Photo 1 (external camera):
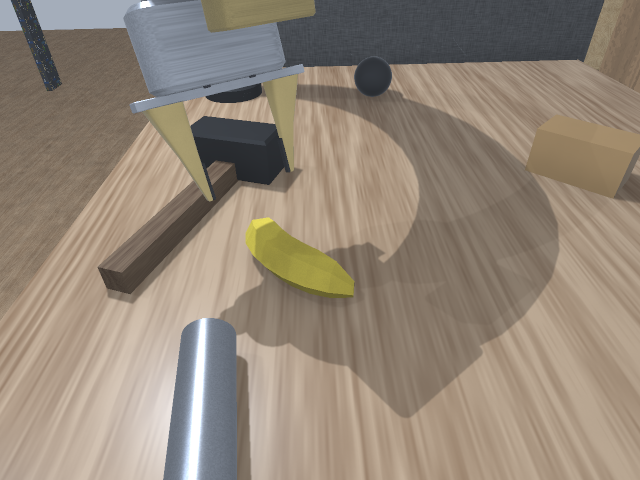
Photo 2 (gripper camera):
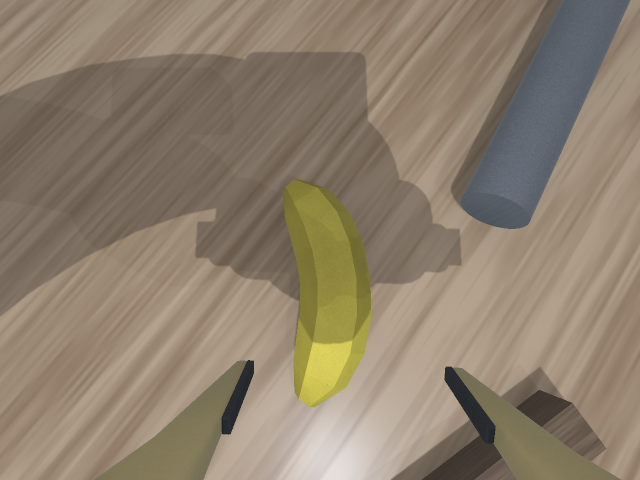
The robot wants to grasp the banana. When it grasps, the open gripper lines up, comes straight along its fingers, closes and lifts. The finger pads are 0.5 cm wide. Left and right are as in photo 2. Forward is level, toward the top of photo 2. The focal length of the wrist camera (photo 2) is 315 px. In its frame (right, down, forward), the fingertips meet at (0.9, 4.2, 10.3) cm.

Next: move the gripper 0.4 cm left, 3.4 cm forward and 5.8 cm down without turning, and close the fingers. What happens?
It's held firmly, and lifts cleanly.
